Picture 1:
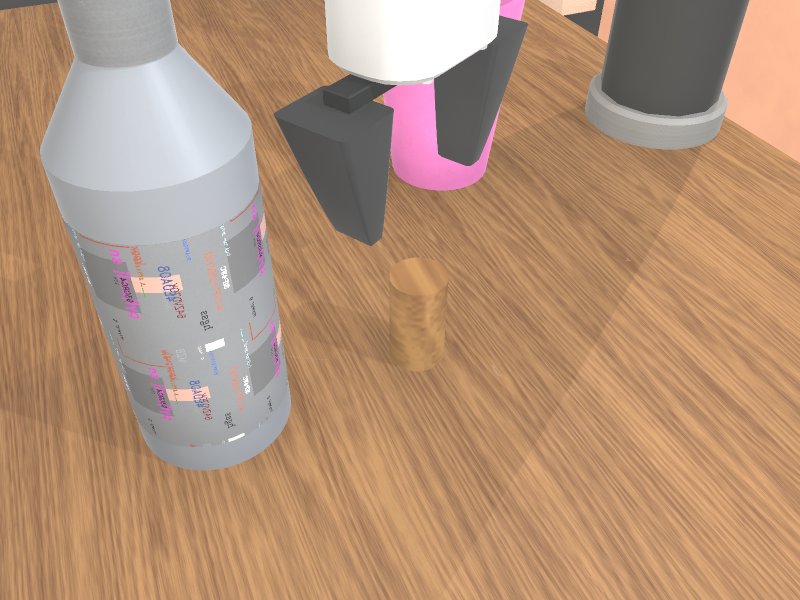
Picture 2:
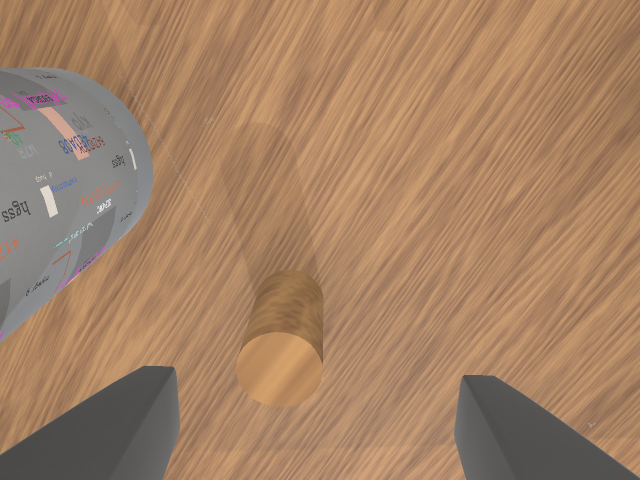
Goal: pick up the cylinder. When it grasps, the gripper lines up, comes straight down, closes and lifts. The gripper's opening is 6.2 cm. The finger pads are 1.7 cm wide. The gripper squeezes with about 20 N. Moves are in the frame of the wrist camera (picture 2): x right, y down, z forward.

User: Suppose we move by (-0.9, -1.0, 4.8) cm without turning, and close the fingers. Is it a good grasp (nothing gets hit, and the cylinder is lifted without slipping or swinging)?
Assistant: Yes.
